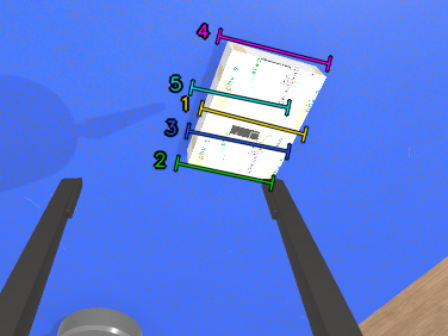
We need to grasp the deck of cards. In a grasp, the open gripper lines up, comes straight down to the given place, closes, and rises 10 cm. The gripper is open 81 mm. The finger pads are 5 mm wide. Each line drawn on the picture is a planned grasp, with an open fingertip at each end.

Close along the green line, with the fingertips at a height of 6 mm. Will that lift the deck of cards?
No.
